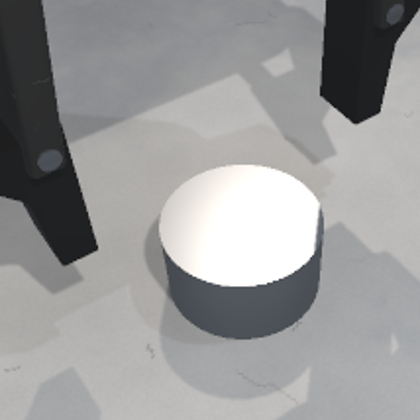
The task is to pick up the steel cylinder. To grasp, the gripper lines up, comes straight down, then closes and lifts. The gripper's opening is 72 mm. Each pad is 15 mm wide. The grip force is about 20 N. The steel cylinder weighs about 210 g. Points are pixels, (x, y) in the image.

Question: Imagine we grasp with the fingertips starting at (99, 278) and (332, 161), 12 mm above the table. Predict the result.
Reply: It's held firmly, and lifts cleanly.
